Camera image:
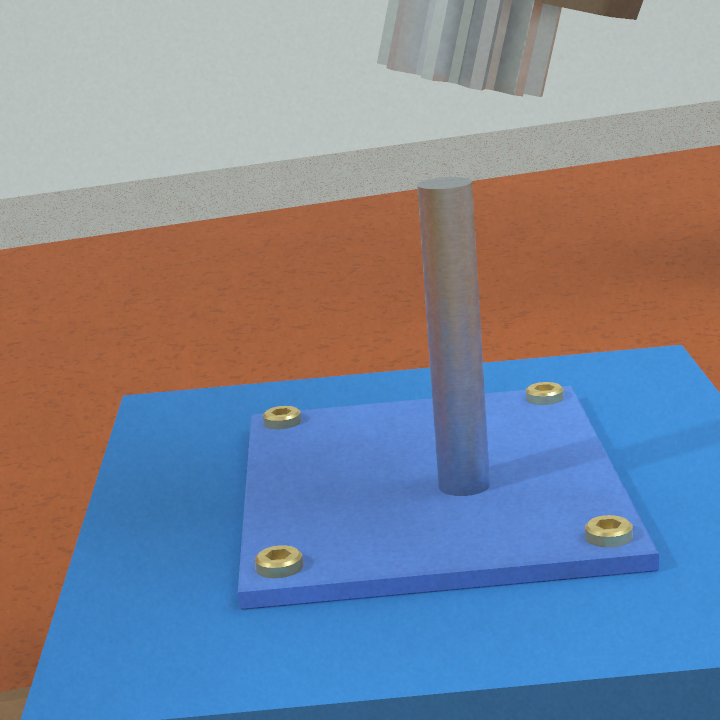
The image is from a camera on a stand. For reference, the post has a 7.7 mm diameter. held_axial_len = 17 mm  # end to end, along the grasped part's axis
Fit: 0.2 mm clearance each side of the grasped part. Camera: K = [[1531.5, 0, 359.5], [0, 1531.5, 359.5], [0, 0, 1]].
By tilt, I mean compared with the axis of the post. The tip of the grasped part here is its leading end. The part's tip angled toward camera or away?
toward
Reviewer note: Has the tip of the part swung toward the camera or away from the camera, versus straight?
The tip has swung 3° toward the camera.
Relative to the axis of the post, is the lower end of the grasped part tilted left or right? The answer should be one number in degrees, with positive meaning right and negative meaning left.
-15
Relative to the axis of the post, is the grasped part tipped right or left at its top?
right
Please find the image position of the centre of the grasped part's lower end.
(459, 78)
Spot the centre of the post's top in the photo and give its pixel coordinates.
(444, 182)
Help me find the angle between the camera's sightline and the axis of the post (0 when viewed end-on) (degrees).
78°
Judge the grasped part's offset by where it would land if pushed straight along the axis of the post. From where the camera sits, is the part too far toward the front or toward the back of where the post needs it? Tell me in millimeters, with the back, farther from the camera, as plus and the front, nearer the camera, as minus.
-1.3 mm
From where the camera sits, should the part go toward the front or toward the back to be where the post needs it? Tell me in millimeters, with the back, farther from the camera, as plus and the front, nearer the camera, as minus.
+1.3 mm
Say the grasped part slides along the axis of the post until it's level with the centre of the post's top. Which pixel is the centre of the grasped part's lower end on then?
(466, 183)
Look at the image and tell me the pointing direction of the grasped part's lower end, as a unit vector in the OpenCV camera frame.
[-0.19, 0.95, 0.27]
